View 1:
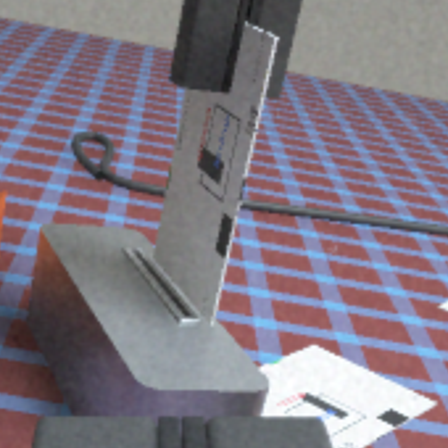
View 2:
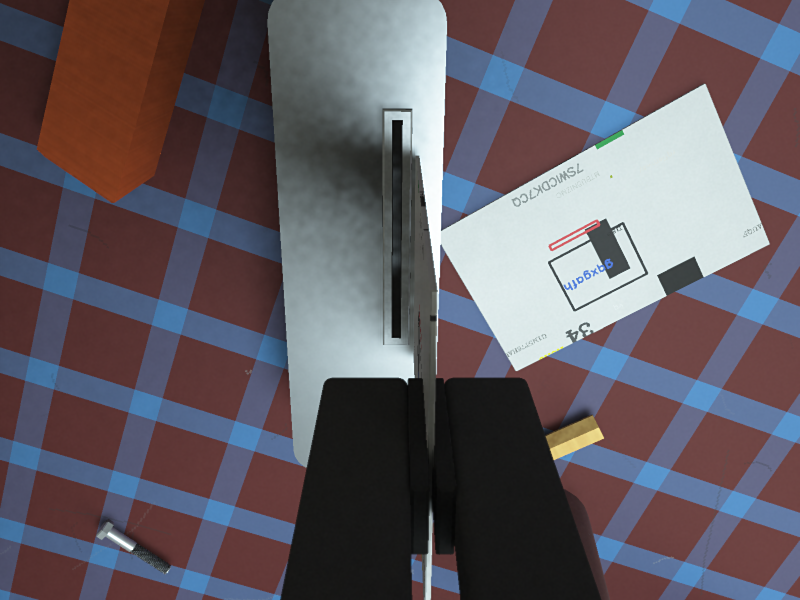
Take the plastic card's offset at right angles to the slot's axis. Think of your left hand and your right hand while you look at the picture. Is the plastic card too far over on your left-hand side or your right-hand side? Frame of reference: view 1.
It's too far over on the right-hand side.

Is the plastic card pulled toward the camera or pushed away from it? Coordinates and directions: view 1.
pulled

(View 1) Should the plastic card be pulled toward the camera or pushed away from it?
pushed
